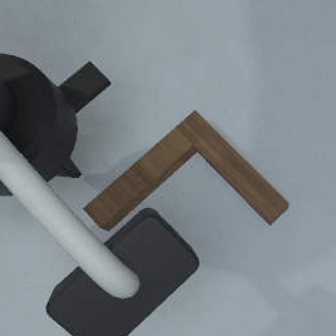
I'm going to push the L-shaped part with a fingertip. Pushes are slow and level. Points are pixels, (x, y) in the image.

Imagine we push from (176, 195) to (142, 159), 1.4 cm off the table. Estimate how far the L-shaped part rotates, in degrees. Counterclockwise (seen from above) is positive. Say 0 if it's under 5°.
-13
